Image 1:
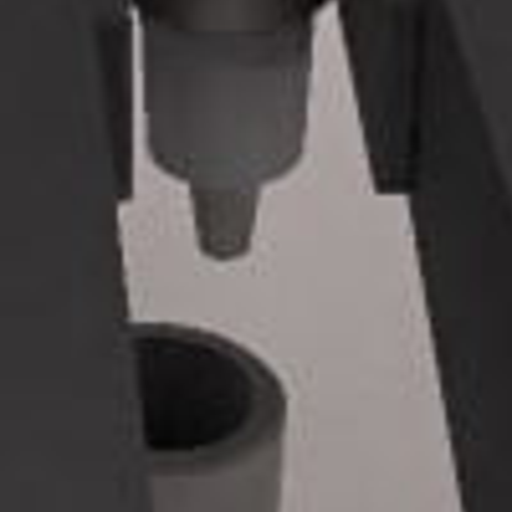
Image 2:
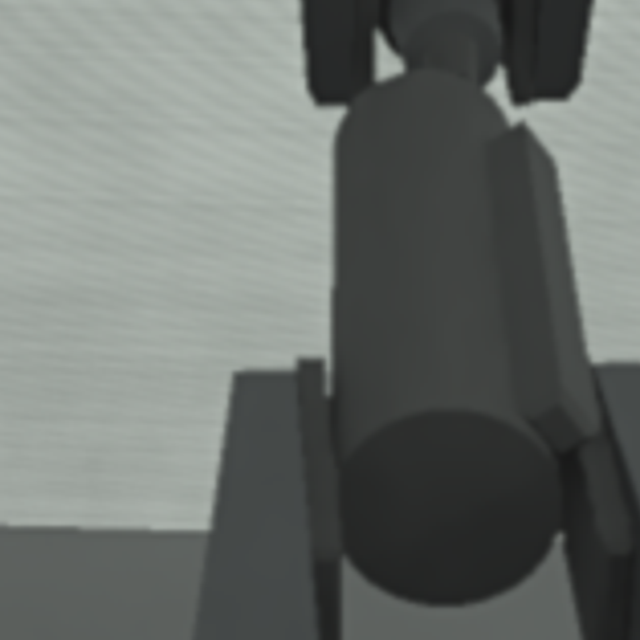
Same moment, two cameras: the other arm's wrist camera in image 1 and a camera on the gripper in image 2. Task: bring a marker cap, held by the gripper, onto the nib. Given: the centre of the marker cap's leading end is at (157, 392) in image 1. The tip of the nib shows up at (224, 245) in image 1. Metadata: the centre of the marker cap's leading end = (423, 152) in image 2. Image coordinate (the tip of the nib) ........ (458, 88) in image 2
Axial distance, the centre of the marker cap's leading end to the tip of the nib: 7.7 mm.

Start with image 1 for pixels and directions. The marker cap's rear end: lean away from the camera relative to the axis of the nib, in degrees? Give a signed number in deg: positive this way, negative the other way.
-2

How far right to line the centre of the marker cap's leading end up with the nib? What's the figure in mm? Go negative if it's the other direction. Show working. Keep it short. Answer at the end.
Leading end at (157, 392), nib at (224, 245)
Gap along the axis ≈ 7.7 mm
Pushed straight on, it lands at (157, 239)
Its miss has a component of 67.1 px left
Scale that way ≈ 24.78 px/mm
Offset = 67.1 / 24.78 = 2.7 mm
So: 2.7
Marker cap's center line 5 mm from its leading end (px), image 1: (152, 488)
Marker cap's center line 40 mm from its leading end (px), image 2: (445, 496)
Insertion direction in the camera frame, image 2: [0.02, -0.52, 0.86]
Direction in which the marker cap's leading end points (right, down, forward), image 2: [0.07, -0.49, 0.87]
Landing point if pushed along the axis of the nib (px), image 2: (414, 98)
